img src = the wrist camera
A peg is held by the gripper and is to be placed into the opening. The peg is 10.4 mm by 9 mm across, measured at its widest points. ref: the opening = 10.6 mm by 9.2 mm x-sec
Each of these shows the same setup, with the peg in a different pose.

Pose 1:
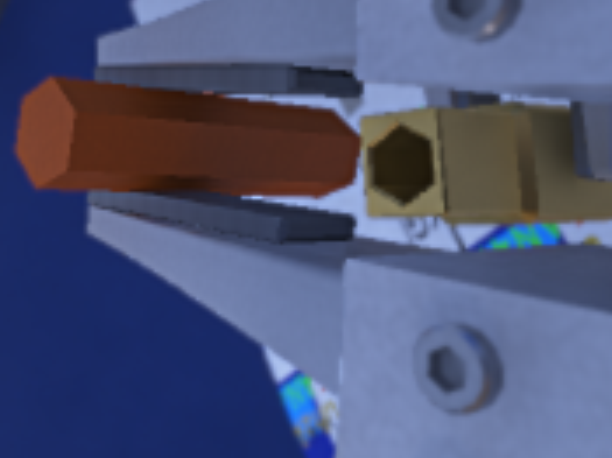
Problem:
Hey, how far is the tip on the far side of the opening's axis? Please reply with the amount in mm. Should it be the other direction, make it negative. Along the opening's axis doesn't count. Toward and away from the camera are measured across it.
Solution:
-7.1
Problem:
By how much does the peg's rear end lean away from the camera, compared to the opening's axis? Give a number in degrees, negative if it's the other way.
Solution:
0
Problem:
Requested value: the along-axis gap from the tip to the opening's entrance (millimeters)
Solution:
23.1

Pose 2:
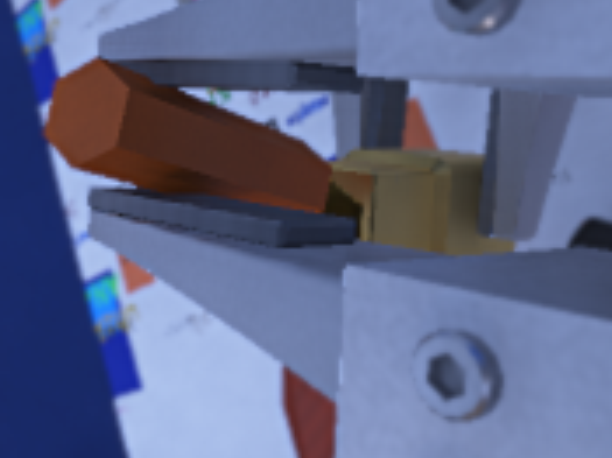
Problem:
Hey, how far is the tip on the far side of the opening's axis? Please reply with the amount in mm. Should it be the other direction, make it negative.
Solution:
-1.0
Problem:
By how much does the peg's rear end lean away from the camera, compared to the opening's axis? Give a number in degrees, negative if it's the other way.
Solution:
-3
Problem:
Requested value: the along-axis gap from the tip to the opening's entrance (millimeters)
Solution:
7.7

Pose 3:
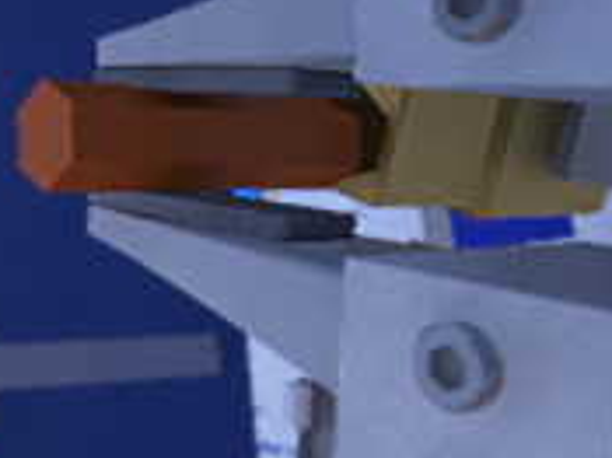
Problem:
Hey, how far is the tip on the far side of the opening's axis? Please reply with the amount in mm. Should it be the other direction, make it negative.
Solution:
1.9
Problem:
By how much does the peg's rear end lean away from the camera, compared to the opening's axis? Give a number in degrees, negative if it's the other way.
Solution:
0
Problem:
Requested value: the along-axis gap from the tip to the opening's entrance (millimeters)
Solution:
1.0

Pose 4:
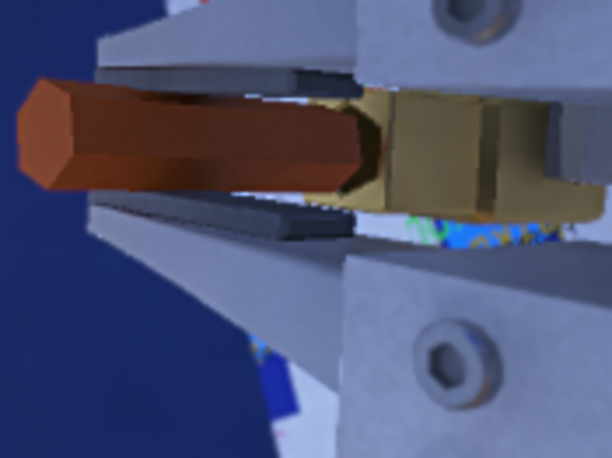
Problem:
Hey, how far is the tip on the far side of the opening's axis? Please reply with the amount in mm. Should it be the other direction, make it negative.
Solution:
-1.8
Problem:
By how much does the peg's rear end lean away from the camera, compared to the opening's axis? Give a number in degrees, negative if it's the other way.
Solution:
0
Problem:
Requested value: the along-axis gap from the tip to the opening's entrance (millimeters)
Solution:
5.2

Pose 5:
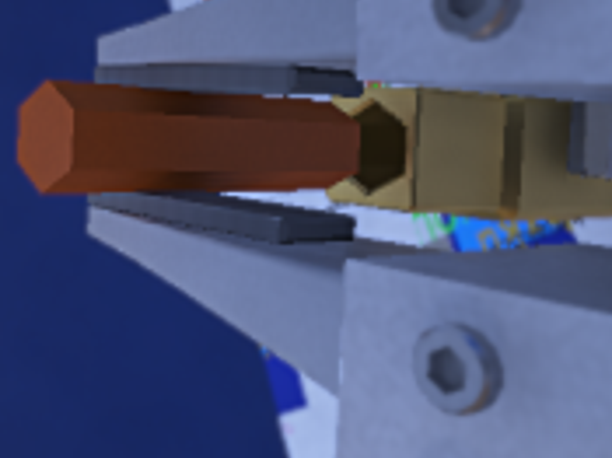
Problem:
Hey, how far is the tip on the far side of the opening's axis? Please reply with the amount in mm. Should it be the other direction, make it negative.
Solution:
0.0
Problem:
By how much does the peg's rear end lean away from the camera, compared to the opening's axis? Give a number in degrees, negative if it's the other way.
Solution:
0
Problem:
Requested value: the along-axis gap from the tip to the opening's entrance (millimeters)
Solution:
7.5

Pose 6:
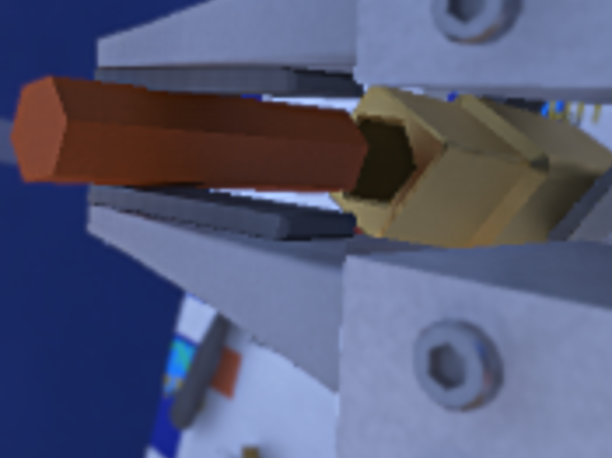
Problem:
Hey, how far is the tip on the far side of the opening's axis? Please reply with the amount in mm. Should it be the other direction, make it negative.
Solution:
1.4
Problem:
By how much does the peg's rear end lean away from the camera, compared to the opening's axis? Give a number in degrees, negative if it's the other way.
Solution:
4
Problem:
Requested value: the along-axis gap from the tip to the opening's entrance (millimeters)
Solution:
5.5

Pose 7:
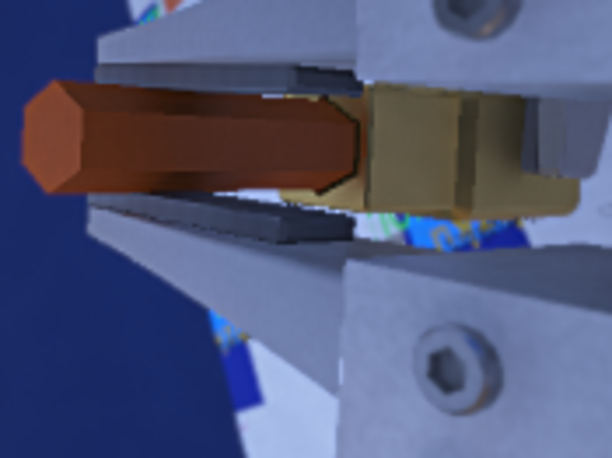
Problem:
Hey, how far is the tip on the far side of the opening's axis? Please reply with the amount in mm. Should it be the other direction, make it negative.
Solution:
0.0
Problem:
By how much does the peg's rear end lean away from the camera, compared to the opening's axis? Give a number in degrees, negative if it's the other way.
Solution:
0
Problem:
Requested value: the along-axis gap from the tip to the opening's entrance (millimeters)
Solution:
0.2
